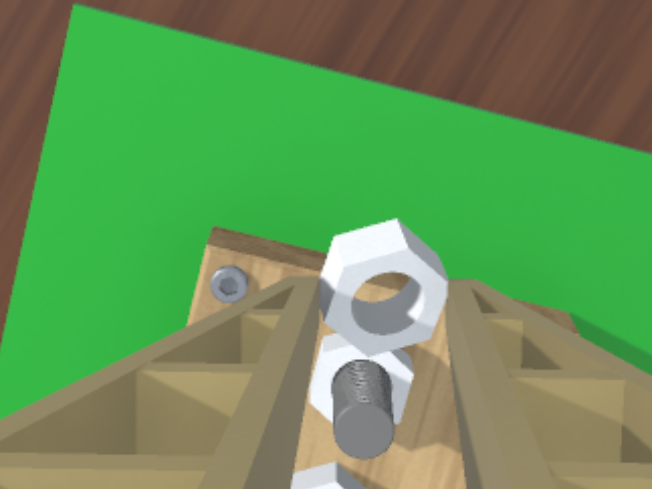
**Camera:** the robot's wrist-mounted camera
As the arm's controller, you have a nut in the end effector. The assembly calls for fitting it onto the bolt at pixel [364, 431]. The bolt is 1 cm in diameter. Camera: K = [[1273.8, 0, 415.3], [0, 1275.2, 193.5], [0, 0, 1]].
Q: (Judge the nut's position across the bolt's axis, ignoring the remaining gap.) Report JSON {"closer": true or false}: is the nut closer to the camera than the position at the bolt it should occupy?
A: {"closer": true}

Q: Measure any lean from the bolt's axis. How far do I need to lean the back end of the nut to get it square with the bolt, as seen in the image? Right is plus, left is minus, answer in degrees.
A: -8°

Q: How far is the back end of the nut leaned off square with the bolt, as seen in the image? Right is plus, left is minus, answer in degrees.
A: 8°

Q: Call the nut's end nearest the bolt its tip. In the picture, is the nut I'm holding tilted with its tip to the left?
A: Yes

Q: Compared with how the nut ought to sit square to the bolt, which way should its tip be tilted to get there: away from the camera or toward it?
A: Away from the camera

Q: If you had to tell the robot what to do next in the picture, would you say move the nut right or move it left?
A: I'd say move it left.

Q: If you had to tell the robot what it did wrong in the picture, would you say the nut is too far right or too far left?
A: I'd say it's too far right.

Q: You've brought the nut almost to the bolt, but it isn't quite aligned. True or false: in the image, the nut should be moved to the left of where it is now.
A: True
